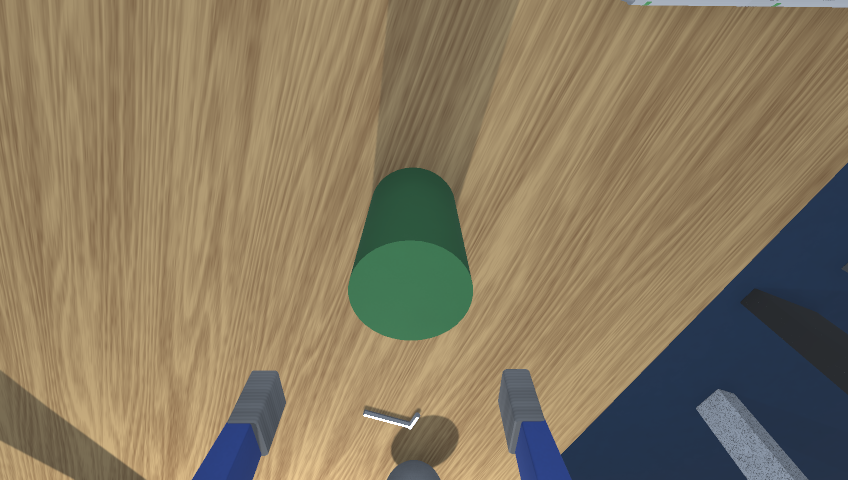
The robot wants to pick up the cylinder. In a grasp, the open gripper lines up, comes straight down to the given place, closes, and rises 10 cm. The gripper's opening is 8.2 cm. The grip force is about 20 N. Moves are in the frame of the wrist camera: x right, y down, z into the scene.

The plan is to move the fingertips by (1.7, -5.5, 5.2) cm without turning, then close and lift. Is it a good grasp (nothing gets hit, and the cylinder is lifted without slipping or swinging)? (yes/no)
yes

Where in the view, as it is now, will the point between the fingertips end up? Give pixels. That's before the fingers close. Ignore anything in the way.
(432, 240)

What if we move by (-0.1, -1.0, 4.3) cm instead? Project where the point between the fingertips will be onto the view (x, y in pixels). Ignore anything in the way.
(398, 331)

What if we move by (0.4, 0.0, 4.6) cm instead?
(408, 350)

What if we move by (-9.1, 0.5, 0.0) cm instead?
(151, 400)

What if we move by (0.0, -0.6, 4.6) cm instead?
(399, 339)

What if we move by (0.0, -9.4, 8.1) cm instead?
(403, 174)

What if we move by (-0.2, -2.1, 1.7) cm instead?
(391, 320)

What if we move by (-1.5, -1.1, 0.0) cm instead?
(351, 358)

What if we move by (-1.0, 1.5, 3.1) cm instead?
(375, 393)
